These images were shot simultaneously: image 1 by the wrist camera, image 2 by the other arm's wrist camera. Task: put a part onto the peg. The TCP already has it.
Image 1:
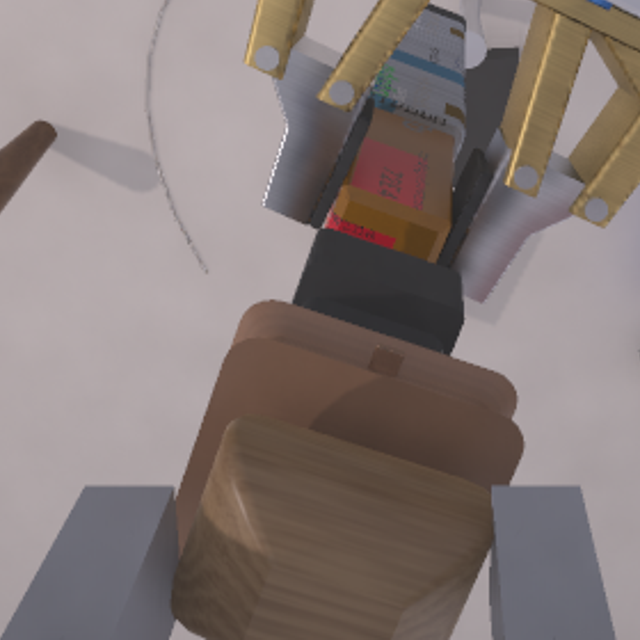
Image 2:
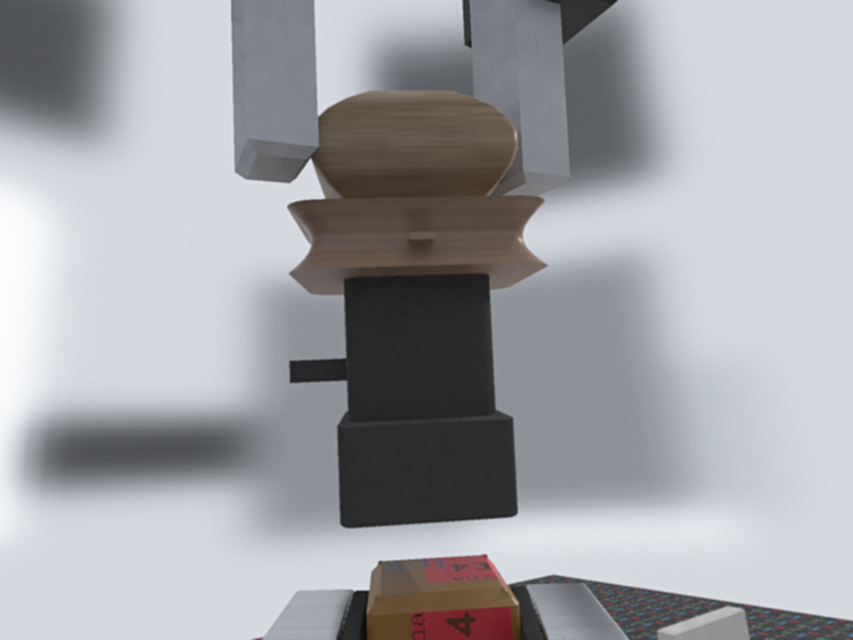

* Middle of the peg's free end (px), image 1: [378, 256]
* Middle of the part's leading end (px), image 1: [367, 314]
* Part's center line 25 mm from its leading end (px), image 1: [356, 390]
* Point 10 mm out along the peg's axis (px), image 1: [373, 282]
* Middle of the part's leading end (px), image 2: [424, 500]
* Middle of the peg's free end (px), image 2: [437, 572]
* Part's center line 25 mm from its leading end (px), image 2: [418, 358]
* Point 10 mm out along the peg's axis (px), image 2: [434, 508]
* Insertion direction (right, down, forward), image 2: [0.04, 0.99, -0.14]
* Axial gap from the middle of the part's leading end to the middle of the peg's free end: 10.3 mm
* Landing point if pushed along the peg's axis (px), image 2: [426, 562]
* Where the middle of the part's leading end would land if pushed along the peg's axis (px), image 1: [373, 285]
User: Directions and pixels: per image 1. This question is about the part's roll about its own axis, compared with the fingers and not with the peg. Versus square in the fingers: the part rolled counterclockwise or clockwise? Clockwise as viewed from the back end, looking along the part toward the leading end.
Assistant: Clockwise
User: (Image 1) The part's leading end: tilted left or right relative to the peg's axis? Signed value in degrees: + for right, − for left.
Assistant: -1.2
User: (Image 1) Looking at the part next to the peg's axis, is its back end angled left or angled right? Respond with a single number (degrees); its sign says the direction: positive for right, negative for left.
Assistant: 1.2
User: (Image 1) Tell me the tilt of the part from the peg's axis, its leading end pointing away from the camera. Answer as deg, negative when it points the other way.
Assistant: 4.5
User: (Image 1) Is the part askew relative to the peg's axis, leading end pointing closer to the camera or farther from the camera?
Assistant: Farther
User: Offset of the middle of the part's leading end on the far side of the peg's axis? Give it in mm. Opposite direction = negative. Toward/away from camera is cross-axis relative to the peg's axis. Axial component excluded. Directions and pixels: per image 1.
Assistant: 6.5
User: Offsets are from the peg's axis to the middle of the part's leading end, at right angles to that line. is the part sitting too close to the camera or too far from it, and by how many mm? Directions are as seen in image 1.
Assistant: too far from the camera, 6.5 mm
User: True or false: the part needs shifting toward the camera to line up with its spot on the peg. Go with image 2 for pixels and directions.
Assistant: True
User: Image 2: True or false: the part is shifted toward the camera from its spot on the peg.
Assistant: False
